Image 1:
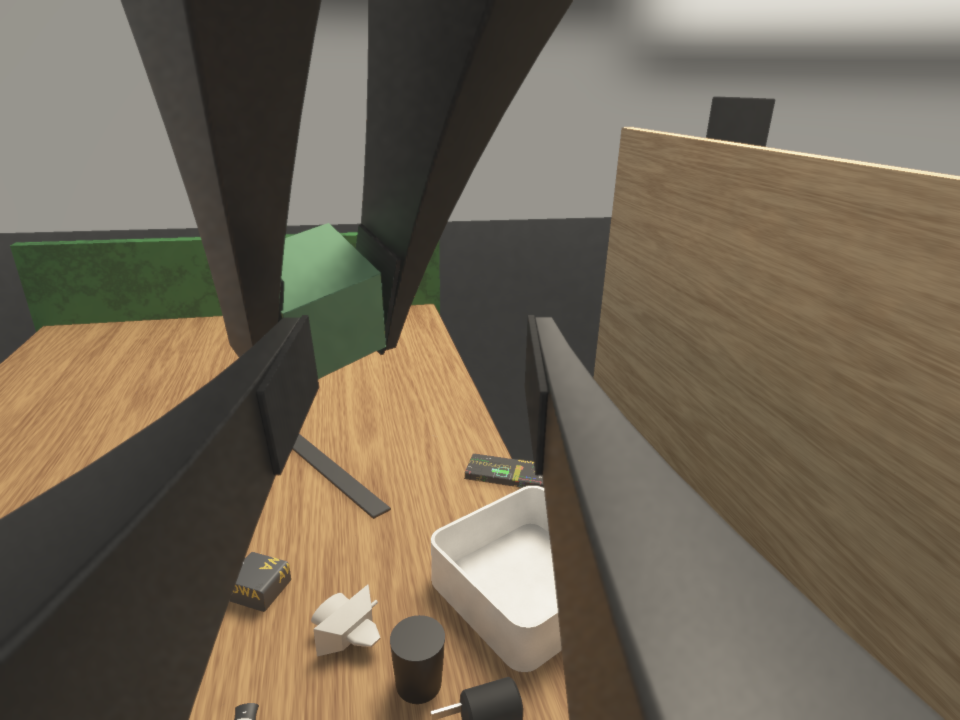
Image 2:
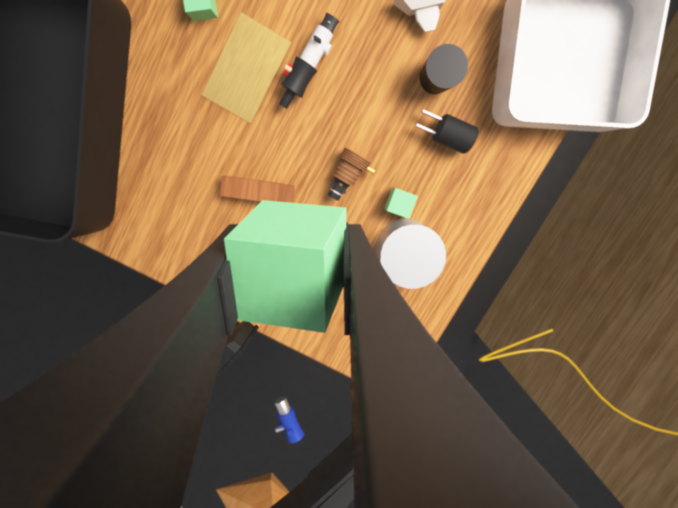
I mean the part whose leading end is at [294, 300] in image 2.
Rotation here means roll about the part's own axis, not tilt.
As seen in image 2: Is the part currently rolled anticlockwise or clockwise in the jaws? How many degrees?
Clockwise, 13°
